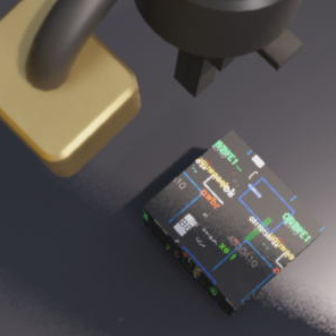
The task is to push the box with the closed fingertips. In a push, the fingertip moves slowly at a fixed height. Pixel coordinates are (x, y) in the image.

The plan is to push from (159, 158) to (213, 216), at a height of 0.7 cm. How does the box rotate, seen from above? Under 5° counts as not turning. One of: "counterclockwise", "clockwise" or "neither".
neither
